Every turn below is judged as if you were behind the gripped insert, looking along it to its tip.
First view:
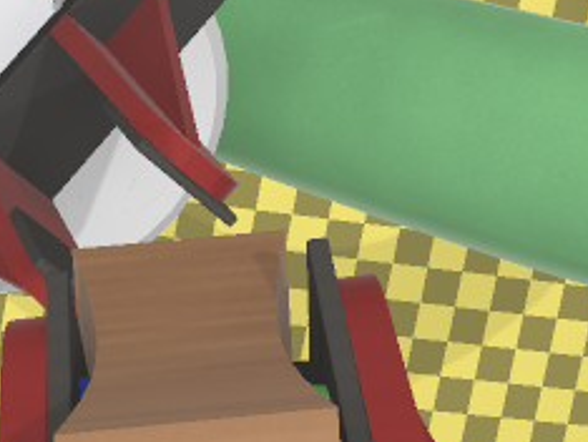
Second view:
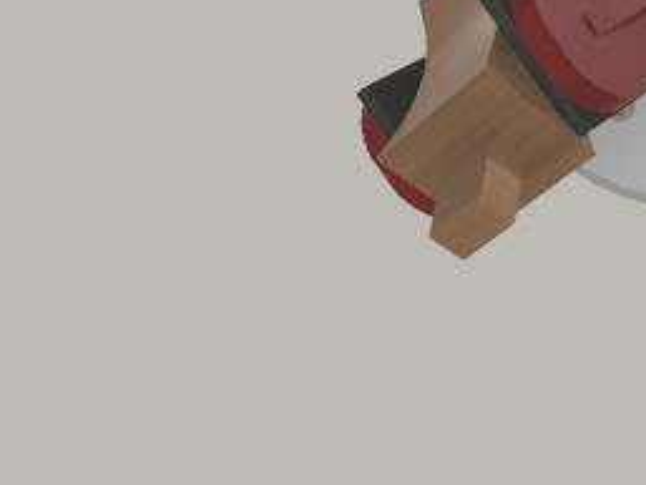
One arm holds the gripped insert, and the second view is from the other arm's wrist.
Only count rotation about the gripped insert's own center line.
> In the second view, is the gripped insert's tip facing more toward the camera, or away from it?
Toward
